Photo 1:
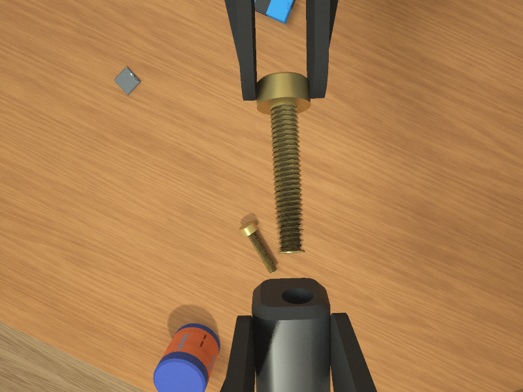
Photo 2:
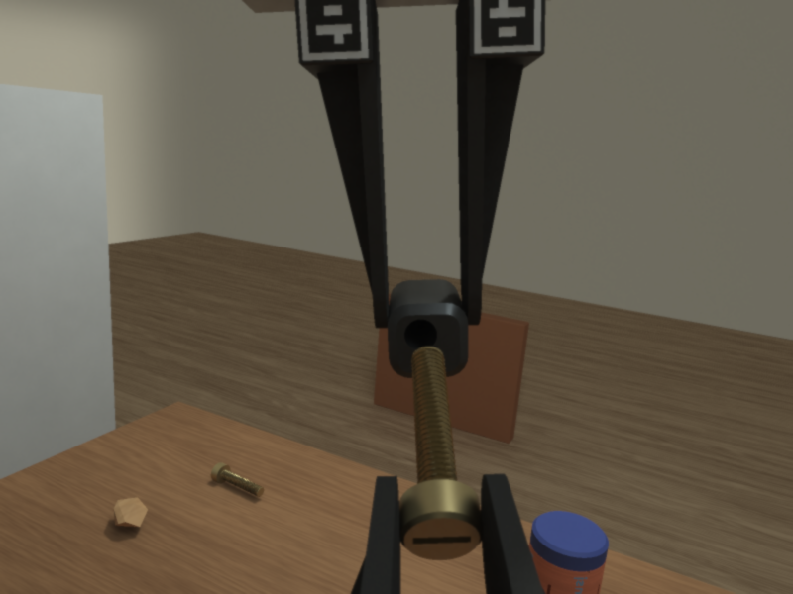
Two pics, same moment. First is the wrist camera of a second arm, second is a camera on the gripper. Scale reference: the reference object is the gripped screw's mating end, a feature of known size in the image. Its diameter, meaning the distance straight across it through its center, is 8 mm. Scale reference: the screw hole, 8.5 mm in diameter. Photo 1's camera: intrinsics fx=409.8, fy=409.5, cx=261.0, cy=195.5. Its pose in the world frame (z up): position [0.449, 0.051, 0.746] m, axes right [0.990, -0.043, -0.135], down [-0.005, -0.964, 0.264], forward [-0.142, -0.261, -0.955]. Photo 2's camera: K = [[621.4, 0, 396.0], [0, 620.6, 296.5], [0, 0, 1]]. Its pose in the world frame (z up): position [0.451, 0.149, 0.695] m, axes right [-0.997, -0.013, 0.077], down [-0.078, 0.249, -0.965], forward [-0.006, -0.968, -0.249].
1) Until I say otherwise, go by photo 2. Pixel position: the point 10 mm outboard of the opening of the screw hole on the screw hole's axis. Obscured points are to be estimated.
(421, 347)
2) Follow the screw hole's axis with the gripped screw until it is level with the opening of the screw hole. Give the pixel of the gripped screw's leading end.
(426, 342)
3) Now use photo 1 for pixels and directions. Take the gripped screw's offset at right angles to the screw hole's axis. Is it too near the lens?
No
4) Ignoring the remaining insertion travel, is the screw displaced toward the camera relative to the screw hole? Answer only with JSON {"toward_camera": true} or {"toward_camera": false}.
{"toward_camera": false}
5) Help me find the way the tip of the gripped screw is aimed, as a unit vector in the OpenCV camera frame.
[0.04, 0.99, -0.13]
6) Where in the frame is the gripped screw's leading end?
(291, 253)
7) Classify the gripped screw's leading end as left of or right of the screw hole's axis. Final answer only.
left
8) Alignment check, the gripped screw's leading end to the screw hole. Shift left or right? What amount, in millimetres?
right, 1.4 mm
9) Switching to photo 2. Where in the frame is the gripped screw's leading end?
(427, 357)
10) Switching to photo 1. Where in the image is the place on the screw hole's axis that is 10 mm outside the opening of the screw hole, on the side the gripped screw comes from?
(296, 262)
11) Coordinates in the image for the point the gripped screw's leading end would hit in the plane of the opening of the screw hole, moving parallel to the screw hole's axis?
(292, 292)
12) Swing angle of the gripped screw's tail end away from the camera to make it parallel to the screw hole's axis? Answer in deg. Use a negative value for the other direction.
-23
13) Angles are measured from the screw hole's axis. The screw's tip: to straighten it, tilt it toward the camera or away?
Away, by 23°.
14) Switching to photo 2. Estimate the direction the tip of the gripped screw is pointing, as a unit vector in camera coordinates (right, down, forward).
[-0.01, -0.60, 0.80]
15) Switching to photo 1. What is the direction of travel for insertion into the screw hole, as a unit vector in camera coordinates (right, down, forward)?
[0.04, 0.96, 0.27]
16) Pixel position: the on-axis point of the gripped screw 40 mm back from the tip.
(283, 110)
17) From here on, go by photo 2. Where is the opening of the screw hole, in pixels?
(420, 335)
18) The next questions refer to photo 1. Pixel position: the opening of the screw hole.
(297, 295)
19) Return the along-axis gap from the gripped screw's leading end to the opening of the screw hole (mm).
11.6 mm
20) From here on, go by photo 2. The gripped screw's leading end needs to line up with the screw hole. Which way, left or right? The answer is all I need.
left
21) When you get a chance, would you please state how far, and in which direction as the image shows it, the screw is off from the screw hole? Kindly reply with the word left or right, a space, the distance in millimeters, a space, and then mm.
right 1.2 mm
